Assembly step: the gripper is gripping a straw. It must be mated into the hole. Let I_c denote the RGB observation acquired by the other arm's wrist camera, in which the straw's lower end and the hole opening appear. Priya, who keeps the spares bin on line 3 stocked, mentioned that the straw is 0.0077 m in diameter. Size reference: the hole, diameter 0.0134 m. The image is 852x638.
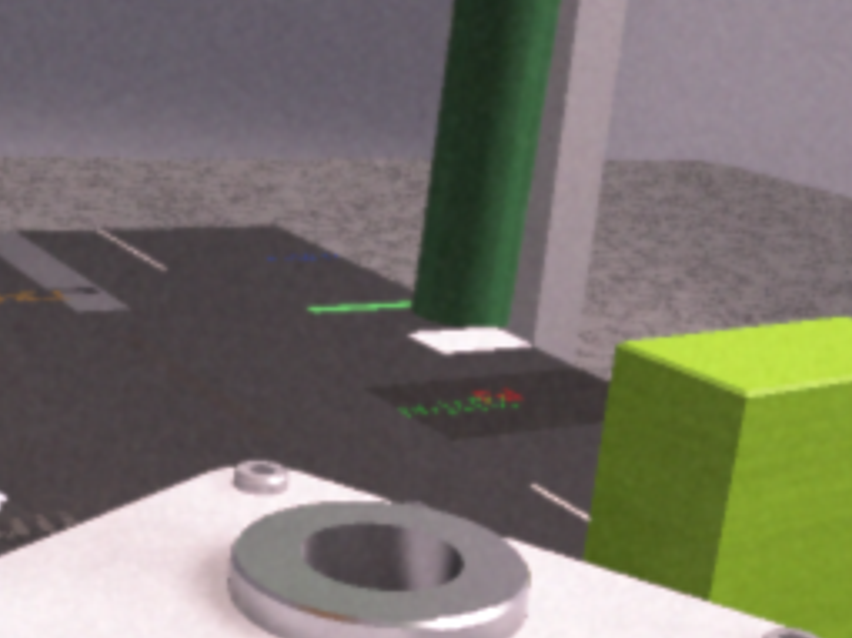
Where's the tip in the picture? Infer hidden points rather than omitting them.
(460, 315)

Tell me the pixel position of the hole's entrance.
(382, 555)

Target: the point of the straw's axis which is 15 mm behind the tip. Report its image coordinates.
(489, 119)

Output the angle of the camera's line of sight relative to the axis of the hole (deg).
66

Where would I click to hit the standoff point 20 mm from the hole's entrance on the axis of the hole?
(407, 316)

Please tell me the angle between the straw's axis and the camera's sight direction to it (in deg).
77

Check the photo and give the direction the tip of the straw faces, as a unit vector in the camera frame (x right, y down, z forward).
[-0.14, 0.93, 0.33]

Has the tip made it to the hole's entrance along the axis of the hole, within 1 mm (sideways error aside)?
no

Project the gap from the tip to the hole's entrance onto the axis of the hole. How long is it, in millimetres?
20.2 mm

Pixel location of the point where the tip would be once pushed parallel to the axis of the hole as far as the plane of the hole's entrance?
(432, 554)

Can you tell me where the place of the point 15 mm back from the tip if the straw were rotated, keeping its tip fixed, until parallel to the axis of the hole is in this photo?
(482, 119)

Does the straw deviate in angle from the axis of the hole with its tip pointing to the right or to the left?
left

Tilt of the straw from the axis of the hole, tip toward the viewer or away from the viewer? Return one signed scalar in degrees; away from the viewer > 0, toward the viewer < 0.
-1
